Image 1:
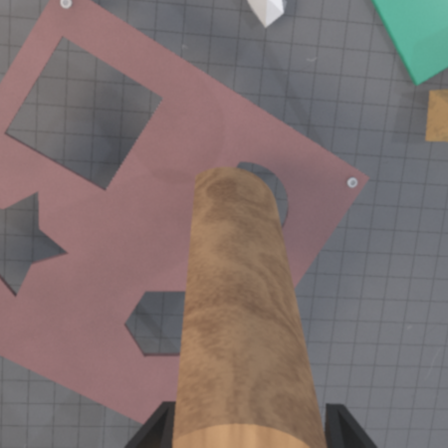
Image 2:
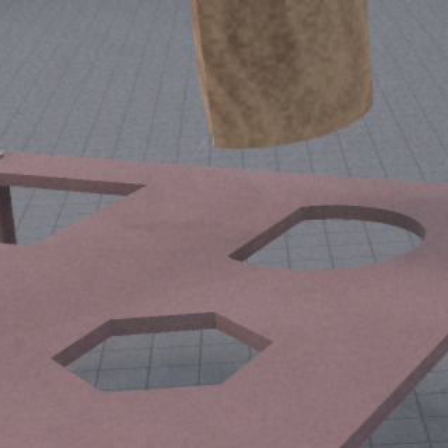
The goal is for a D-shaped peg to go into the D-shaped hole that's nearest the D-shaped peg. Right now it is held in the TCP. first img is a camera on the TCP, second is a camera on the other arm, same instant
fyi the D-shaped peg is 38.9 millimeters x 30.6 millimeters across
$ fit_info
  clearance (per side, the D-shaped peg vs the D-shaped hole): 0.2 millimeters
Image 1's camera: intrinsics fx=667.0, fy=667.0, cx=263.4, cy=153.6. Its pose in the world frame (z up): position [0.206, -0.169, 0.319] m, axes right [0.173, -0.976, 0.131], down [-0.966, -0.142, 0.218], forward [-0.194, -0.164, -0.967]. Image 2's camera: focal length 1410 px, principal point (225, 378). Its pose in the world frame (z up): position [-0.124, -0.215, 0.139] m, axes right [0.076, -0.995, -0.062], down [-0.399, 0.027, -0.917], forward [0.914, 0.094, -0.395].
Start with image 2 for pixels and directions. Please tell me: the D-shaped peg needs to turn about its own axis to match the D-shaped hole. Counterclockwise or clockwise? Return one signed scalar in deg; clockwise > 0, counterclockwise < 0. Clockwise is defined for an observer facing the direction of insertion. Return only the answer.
32
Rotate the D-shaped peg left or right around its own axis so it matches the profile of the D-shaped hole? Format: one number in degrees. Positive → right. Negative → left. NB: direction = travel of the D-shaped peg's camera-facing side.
-32
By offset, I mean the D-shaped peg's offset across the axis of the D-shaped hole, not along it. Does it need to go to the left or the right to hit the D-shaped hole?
right
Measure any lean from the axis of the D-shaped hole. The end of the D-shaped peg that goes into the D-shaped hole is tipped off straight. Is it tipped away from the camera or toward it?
away
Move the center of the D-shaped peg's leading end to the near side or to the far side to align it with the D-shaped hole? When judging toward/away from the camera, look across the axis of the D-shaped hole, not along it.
near side
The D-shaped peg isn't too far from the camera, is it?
Yes, it is.
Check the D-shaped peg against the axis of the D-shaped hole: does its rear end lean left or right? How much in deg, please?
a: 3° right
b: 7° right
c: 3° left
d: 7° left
c
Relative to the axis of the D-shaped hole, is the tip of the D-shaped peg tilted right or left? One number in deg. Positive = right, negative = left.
3
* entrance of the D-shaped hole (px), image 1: (241, 208)
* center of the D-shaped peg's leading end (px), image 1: (225, 215)
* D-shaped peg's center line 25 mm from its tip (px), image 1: (226, 246)
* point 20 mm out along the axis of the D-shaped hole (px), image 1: (246, 223)
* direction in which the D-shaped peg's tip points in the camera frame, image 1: [-0.07, -0.33, 0.94]
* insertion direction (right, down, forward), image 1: [-0.13, -0.22, 0.97]
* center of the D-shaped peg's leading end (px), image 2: (266, 108)
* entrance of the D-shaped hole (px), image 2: (320, 235)
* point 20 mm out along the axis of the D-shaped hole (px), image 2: (316, 130)
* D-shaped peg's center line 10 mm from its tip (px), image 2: (261, 55)
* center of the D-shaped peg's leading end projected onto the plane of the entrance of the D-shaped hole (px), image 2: (273, 231)
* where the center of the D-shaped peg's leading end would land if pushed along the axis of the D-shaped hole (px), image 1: (221, 197)
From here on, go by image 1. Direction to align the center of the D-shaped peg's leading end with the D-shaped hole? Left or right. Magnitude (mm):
6.7 mm right
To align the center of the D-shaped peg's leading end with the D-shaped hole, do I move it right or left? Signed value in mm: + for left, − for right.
-6.7
